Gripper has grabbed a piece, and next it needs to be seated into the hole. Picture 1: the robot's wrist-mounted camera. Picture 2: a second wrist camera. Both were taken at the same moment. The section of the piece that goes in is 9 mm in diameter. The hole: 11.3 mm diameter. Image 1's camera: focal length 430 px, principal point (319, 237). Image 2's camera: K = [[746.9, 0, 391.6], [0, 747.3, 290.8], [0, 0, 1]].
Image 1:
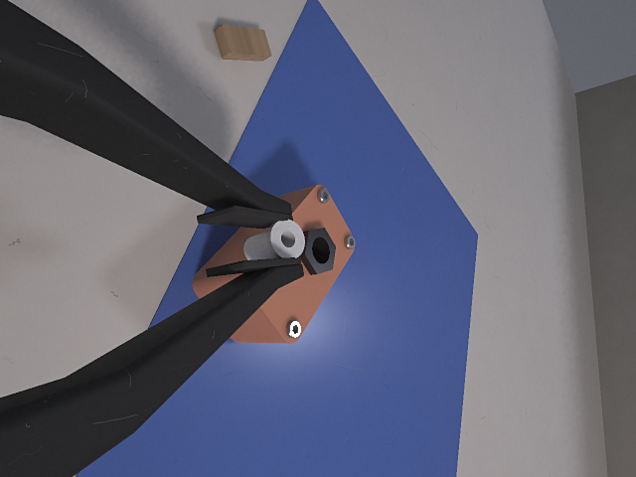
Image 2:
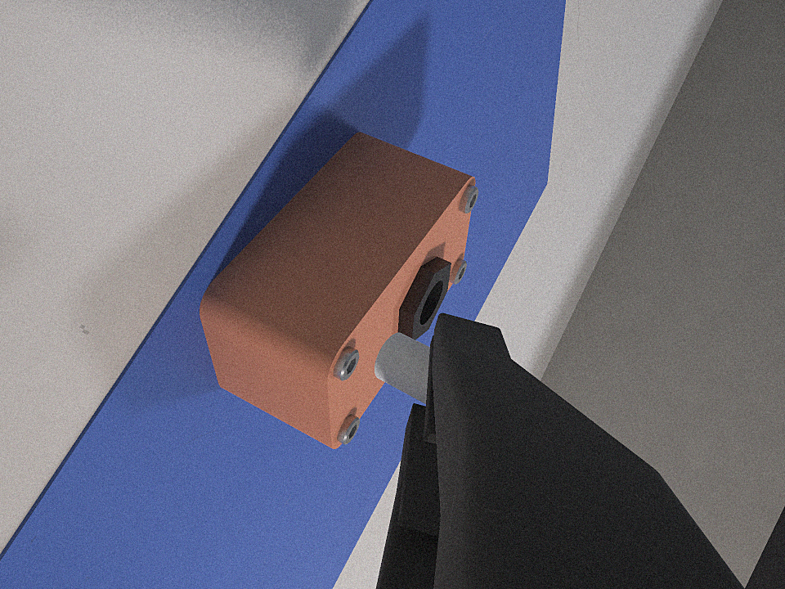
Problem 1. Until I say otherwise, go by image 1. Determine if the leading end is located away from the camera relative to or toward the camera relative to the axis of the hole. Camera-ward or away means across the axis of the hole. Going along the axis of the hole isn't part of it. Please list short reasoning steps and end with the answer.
Image 1: leading end at (255, 250), hole at (321, 250)
Image 2: leading end at (390, 355), hole at (431, 302)
Let g be the gap along the axis, d the offset away from image 1's camera, and s the offset downward in image 1
s ≈ -4.1 mm
In image 1 it looks -21.1 mm out along the axis: 0.78 g + 0.63 d + 0.01 s = -21.1
In image 2 it looks -2.8 mm out along the axis: 0.97 g + 0.23 d + 0.09 s = -2.8
Solving: g = 7.7 mm, d = -42.9 mm
So: Toward

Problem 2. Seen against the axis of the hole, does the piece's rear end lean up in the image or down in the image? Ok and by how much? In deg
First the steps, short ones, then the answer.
Leading end at (255, 250)
10 mm back along its center line: (272, 244)
If it were straight, that would be at (277, 246)
The difference has a component of 2.4 px up in the image
At about 3.22 px/mm, that's 2.4 / 3.22 = 0.7 mm
Its rear end leans asin(0.7 / 10) = 4° that way, so its leading end points down in the image
So: Up, 4 degrees

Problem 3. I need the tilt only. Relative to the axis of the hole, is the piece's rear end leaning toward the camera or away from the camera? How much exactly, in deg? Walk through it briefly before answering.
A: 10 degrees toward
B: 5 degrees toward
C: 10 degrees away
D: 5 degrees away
If it were straight, the piece would be seen about 42° from end-on
It's seen about 32° from end-on
Its rear end leans 42 - 32 = 10° toward the camera, so its leading end points away from the camera
So: A
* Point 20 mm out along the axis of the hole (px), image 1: (360, 244)
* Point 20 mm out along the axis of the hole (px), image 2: (510, 338)
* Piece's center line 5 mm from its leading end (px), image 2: (412, 367)
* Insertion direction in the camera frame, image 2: [-0.87, -0.40, 0.30]
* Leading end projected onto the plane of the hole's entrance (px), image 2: (354, 338)
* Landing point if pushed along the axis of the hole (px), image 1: (241, 252)
